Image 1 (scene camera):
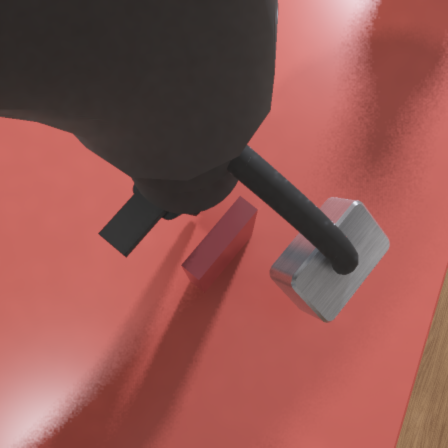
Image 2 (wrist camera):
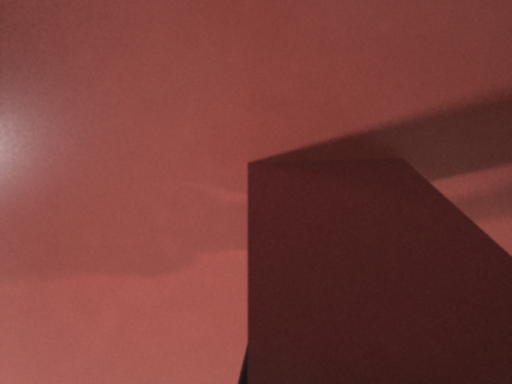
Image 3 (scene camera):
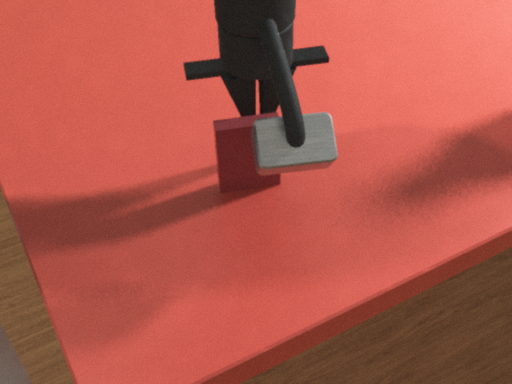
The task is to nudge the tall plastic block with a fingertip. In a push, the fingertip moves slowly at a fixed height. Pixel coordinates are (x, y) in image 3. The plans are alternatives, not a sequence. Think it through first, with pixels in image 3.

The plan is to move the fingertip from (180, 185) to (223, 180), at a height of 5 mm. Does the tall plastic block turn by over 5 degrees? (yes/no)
Center of mass: (248, 154)
Looking along the push, its line passes 3 mm left of the center of mass.
That leaves almost no lever to turn it.
Answer: no

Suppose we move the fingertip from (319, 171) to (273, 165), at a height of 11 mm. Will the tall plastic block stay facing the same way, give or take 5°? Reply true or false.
Center of mass: (248, 154)
Looking along the push, its line passes 16 mm right of the center of mass.
Pushing on the right turns it counterclockwise.
Answer: false
